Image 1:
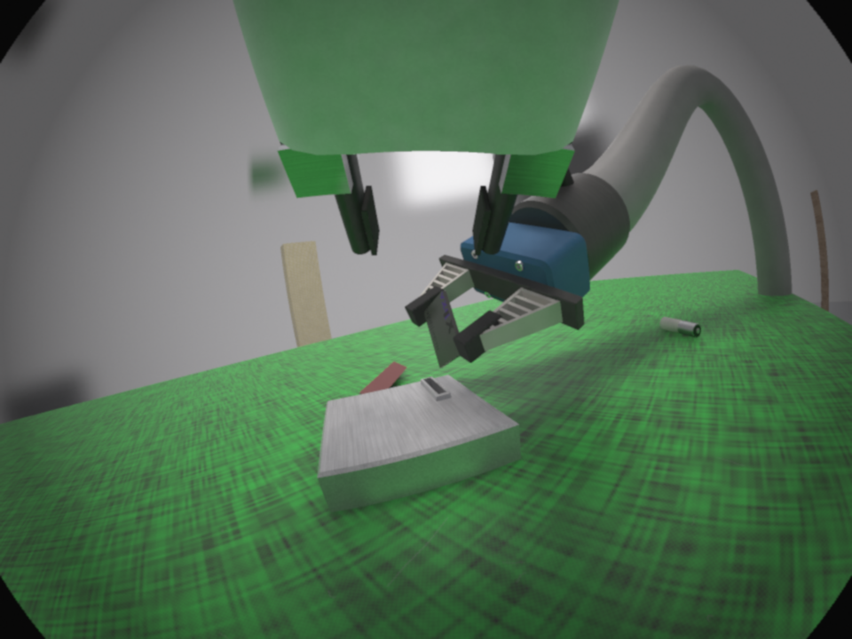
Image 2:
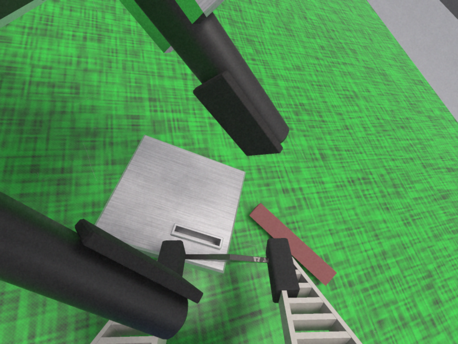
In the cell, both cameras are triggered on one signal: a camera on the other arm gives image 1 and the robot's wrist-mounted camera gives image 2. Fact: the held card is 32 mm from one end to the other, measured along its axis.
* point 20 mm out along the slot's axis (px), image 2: x=205, y=226
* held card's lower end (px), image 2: x=203, y=258
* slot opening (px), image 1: x=434, y=385
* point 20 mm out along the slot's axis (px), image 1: x=427, y=343

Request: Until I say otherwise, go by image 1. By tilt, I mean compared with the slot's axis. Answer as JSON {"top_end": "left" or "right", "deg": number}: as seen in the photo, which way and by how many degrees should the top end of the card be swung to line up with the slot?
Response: {"top_end": "right", "deg": 7}

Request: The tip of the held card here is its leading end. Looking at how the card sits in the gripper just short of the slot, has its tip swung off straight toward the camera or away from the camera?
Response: Its tip has swung 26° toward the camera.

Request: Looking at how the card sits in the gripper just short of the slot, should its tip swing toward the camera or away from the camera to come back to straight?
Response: Its tip should swing 26° away from the camera.

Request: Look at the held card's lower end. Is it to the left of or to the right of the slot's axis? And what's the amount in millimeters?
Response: right, 10.1 mm

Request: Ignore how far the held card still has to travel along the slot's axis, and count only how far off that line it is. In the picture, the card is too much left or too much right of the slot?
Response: Too much right
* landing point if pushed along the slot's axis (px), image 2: x=200, y=260
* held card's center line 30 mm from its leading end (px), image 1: x=435, y=305
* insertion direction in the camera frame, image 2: [-0.31, 0.44, 0.84]
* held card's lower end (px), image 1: x=451, y=360
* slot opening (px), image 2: x=198, y=235
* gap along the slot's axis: 8.2 mm
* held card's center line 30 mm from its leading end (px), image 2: x=248, y=258
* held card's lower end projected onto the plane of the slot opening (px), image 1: x=454, y=376

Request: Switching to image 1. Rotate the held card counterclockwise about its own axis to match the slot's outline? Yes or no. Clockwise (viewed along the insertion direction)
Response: no

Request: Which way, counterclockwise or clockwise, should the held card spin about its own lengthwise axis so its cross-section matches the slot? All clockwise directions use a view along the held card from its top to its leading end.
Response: clockwise

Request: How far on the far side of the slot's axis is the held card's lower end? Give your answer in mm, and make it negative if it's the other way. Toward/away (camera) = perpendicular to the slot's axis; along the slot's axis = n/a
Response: 7.6
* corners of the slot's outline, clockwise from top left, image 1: x=423, y=379, x=430, y=377, x=446, y=392, x=438, y=394
